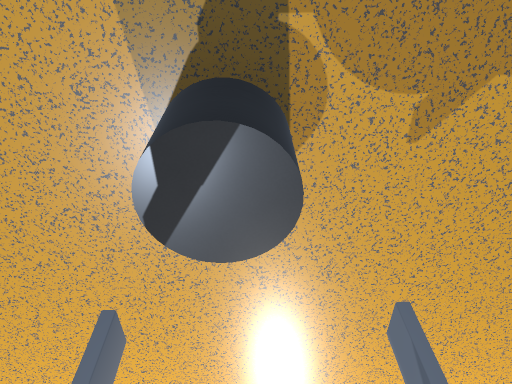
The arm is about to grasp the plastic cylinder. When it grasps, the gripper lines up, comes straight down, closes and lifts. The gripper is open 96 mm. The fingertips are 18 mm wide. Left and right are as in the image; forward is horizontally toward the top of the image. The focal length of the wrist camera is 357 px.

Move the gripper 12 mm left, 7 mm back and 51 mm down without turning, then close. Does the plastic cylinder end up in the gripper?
No.

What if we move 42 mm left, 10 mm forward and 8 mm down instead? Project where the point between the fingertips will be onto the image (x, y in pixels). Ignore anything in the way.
(138, 289)

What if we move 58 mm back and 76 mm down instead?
(253, 277)

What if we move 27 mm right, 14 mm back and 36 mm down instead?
(313, 273)
